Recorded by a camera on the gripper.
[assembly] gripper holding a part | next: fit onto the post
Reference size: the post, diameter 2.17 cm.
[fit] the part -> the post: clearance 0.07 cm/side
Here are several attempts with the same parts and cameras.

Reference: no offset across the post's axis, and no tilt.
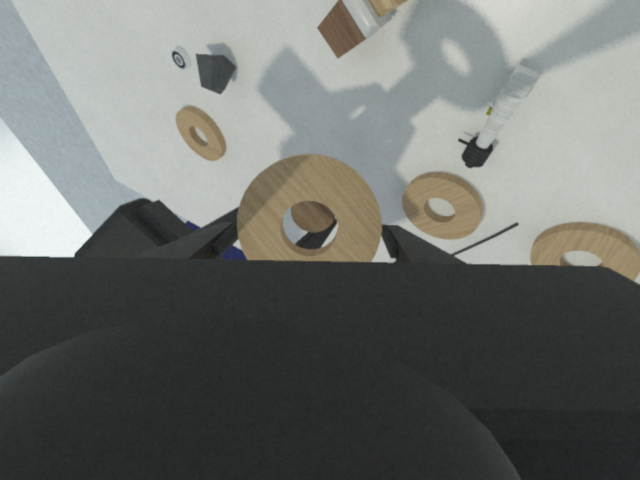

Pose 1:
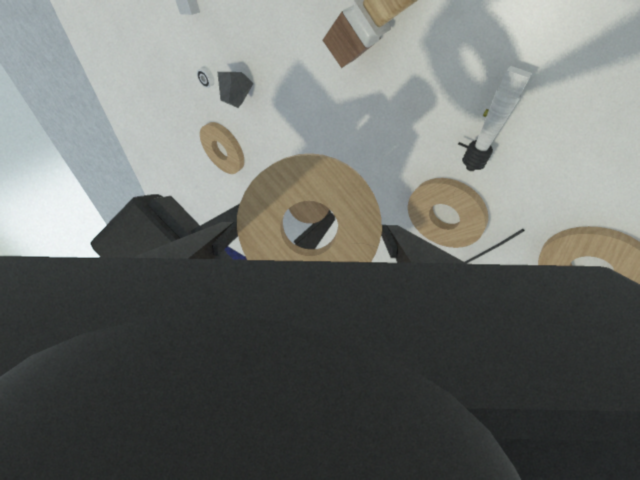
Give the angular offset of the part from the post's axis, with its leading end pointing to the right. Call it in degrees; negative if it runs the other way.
-5
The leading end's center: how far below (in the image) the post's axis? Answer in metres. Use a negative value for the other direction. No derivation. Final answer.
0.0049
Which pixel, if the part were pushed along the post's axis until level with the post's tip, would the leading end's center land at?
(318, 212)

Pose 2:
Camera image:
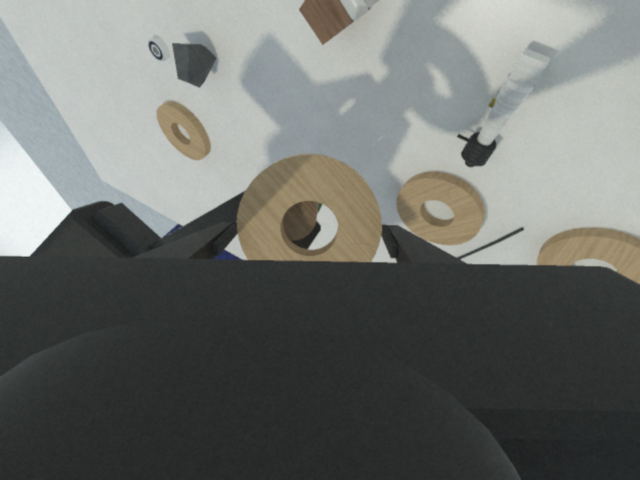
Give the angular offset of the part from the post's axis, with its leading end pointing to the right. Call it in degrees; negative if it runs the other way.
0
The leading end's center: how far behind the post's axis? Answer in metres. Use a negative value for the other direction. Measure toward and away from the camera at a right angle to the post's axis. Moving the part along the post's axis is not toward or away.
0.0004
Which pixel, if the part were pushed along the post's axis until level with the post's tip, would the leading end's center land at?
(310, 223)
